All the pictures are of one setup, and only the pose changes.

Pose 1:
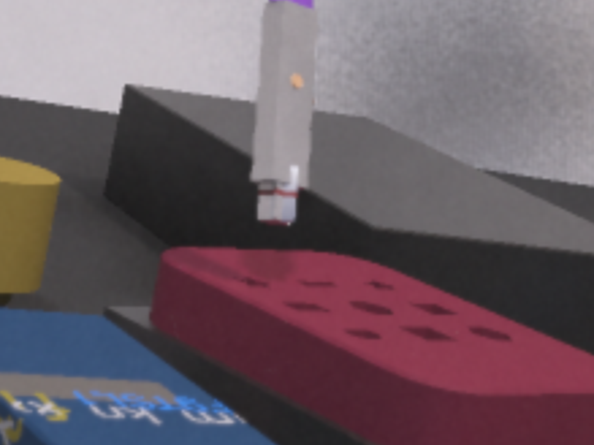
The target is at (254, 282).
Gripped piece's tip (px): (276, 221)

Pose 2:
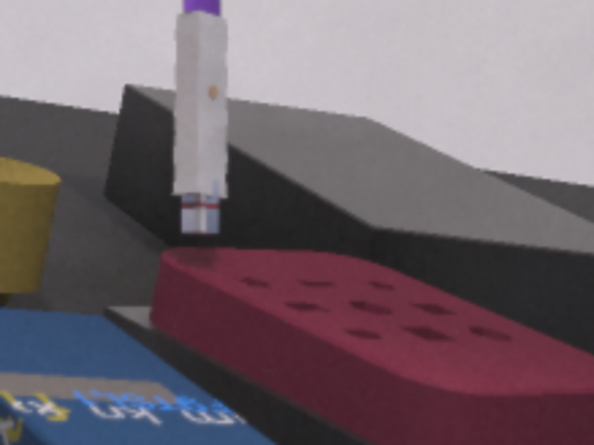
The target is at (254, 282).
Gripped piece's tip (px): (199, 233)

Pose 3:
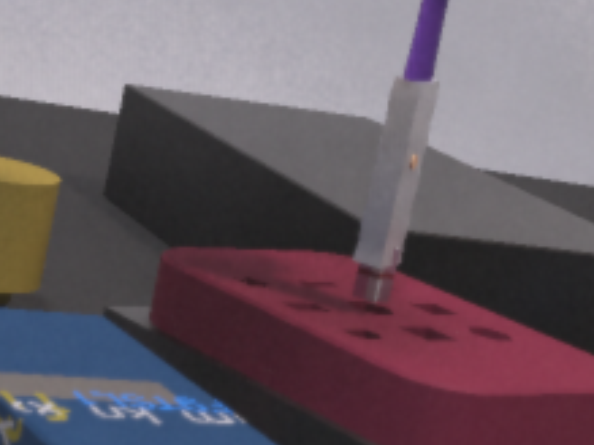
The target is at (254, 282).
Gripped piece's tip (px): (368, 298)

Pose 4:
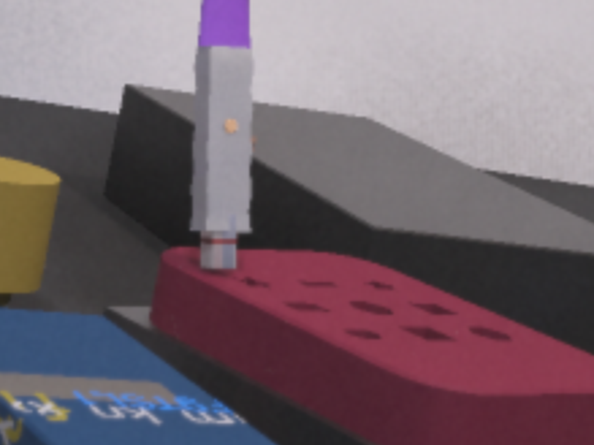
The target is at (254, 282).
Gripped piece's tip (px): (219, 268)

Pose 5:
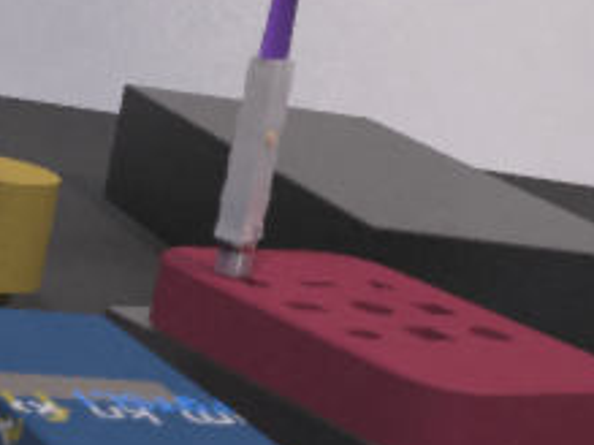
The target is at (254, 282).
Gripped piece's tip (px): (230, 273)

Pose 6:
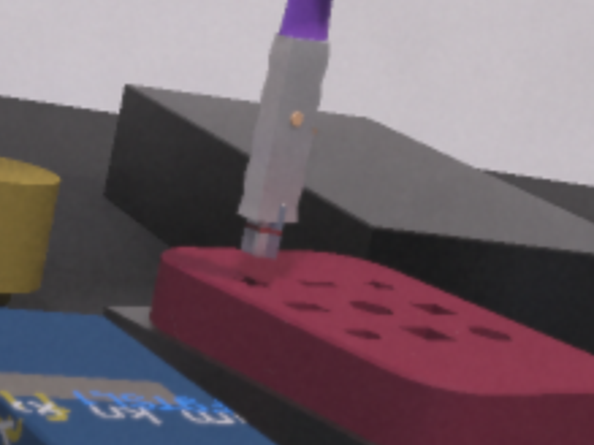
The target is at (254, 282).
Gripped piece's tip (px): (259, 254)

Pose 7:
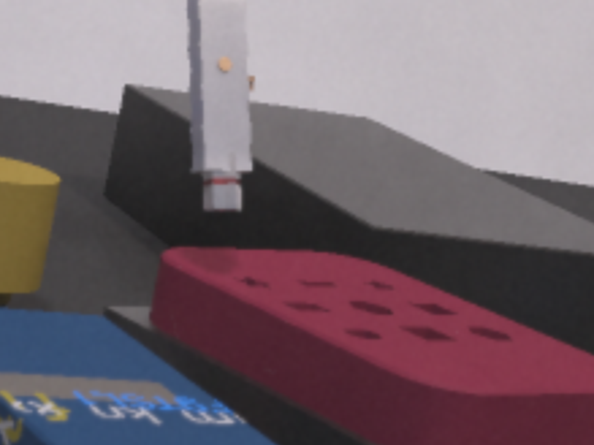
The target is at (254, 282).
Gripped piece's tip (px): (223, 209)

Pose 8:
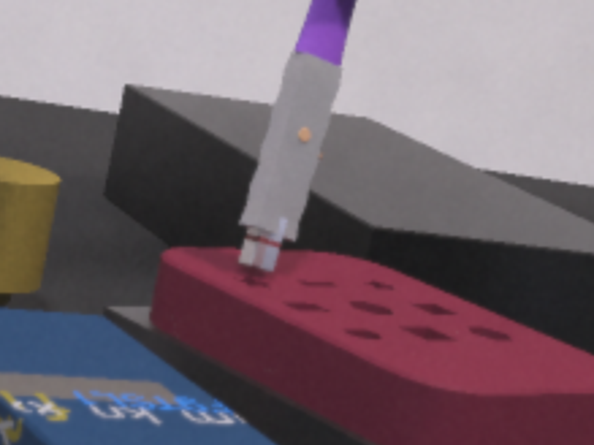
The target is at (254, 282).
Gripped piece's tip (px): (257, 267)
